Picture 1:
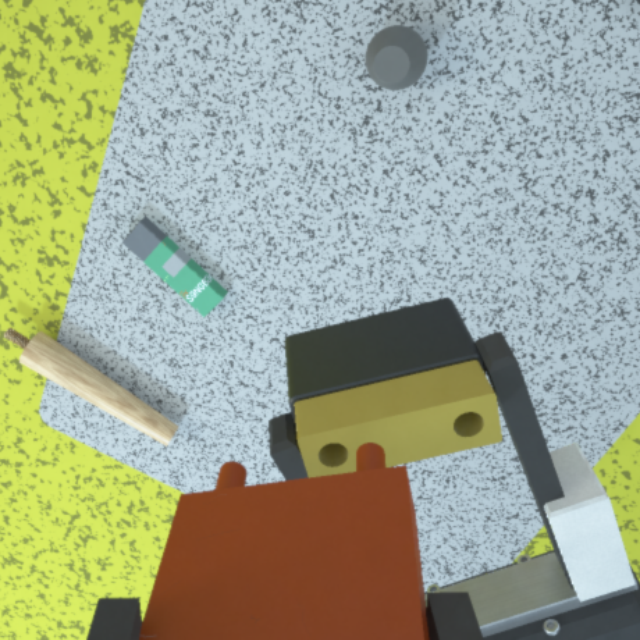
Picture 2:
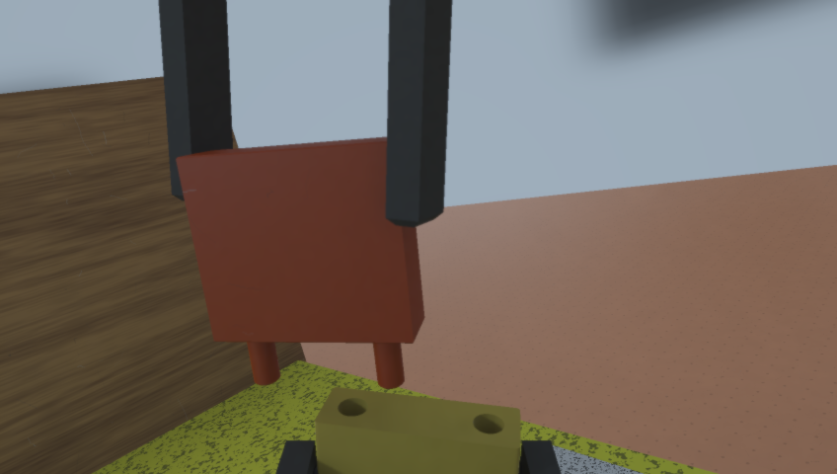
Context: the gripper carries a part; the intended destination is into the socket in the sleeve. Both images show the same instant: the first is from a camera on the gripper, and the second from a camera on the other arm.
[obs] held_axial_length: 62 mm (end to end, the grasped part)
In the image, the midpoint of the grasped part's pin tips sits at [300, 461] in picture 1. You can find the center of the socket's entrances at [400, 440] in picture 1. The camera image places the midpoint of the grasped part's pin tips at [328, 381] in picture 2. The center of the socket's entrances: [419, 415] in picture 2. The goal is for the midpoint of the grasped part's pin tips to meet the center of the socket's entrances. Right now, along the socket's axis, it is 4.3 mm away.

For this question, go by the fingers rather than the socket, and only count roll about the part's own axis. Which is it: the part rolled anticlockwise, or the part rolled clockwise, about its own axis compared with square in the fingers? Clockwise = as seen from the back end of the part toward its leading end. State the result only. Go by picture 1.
Anticlockwise

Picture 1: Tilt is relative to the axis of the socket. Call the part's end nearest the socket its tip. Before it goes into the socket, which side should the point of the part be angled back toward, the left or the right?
It should be angled back toward the left.

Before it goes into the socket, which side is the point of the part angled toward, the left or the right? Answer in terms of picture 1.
It's angled toward the right.
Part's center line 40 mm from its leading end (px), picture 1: [289, 588]
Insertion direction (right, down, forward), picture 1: [-0.03, -0.46, 0.89]
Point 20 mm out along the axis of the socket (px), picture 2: [420, 345]
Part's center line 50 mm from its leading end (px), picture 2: [300, 197]
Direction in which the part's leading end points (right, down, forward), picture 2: [0.09, 0.96, 0.26]
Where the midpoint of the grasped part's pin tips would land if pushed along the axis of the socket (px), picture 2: [328, 395]
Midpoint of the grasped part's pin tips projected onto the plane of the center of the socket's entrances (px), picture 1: [300, 450]

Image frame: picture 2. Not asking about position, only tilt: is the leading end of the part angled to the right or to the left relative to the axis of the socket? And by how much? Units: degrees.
Right, 6°

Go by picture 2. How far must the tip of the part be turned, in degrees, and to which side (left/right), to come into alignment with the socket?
6 degrees, left

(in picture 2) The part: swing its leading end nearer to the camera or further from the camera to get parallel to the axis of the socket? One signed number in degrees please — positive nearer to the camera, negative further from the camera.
-3

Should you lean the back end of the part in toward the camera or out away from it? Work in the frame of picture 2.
toward
